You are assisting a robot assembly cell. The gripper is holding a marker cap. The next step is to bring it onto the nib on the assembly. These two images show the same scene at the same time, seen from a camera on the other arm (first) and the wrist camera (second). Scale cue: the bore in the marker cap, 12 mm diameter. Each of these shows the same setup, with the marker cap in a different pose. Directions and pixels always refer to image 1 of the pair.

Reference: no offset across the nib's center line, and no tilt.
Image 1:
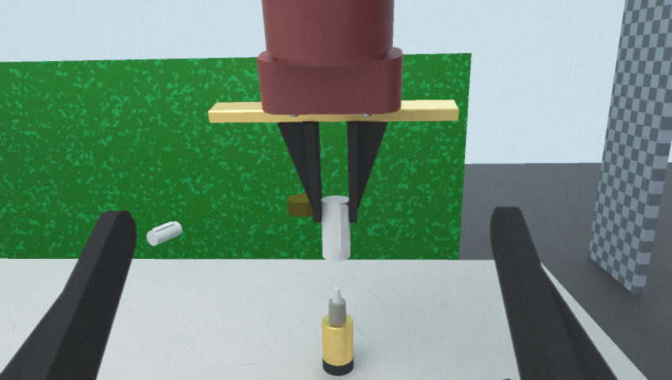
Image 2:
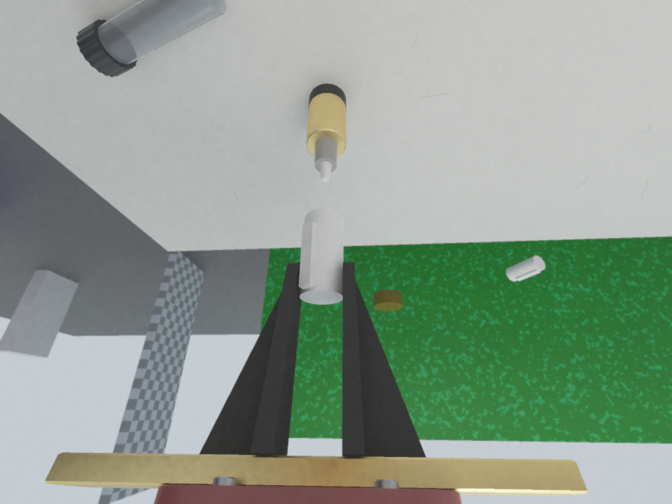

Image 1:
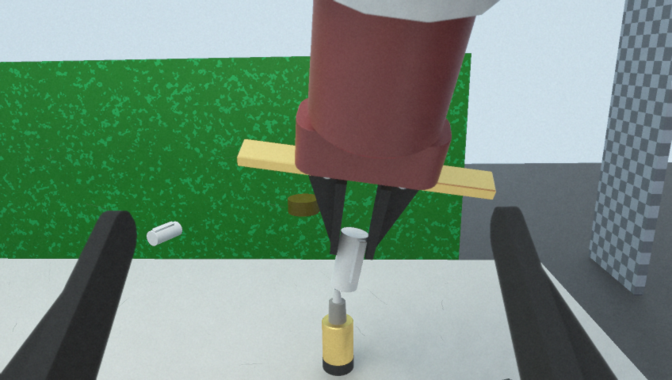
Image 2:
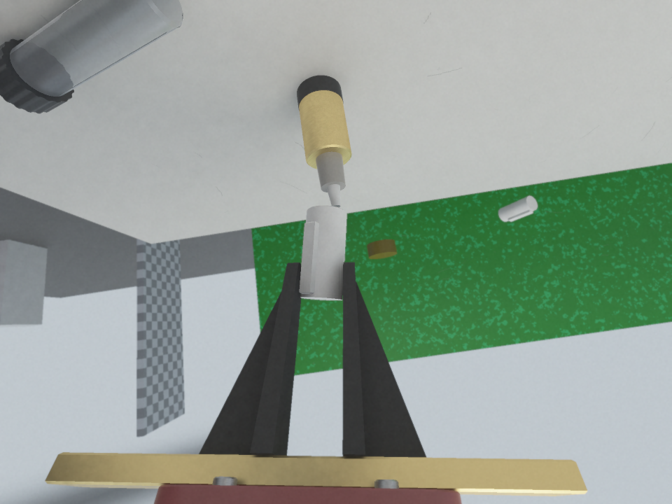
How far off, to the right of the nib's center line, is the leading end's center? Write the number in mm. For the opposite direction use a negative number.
3.9
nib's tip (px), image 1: (336,288)
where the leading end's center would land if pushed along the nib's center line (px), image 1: (343,288)

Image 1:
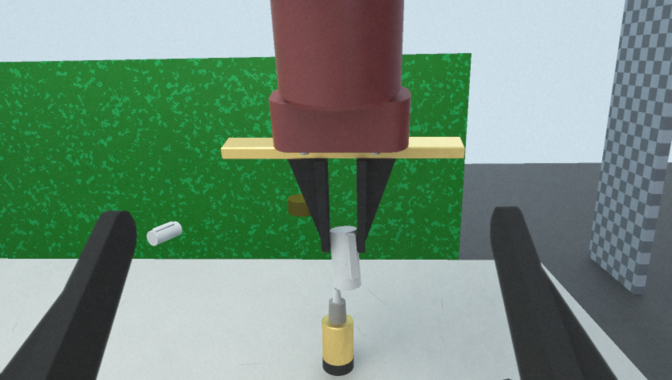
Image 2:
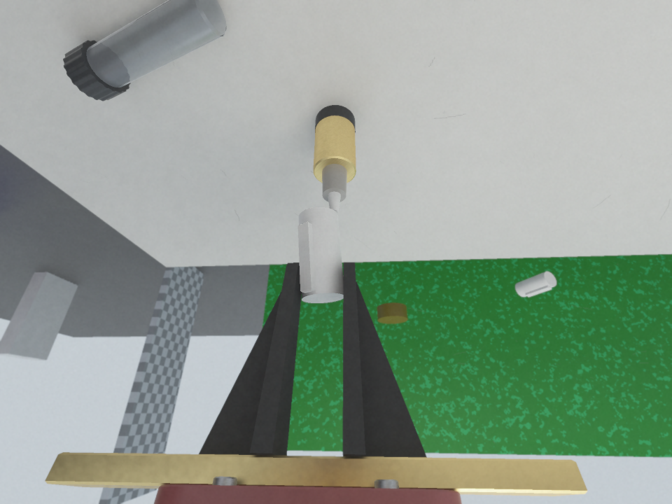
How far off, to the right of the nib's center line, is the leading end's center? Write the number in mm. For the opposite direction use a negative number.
6.3
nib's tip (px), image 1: (336,288)
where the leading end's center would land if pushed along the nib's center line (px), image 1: (347,289)

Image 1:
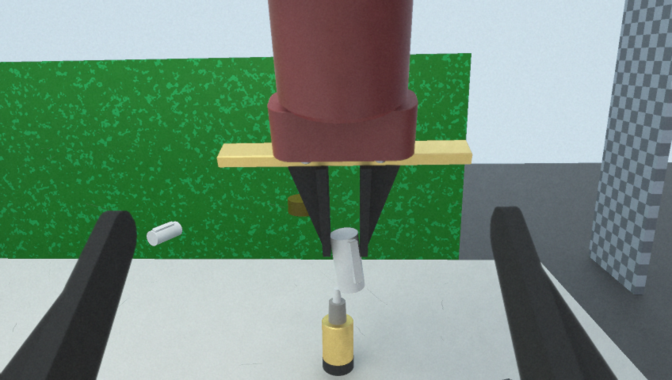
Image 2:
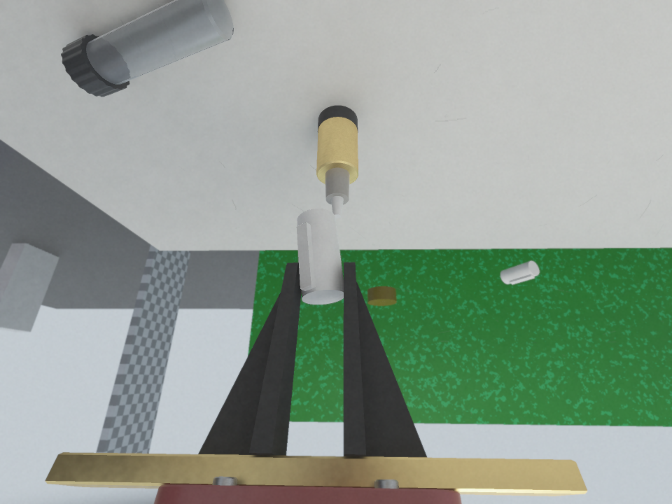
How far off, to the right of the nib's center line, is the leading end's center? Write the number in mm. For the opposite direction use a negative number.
8.3
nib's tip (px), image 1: (336,288)
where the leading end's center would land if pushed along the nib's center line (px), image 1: (351,290)

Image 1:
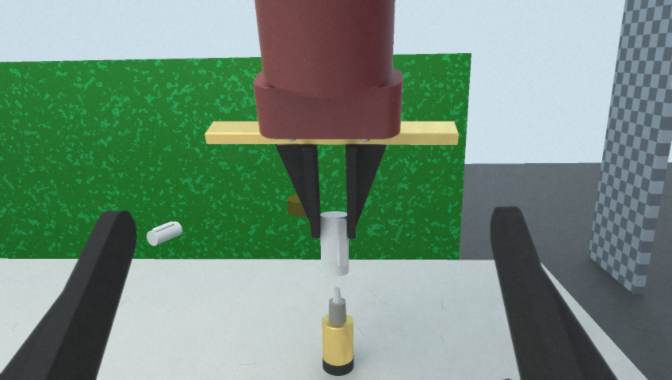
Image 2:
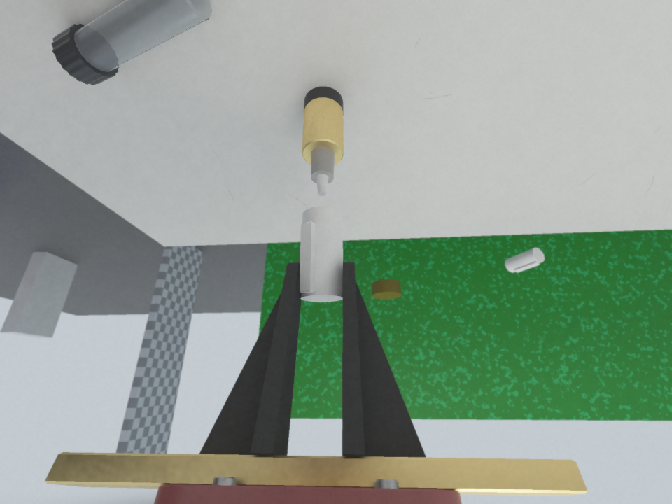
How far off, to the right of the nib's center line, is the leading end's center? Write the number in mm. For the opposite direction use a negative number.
-0.9
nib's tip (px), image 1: (336,288)
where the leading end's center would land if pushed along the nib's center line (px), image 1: (335,291)
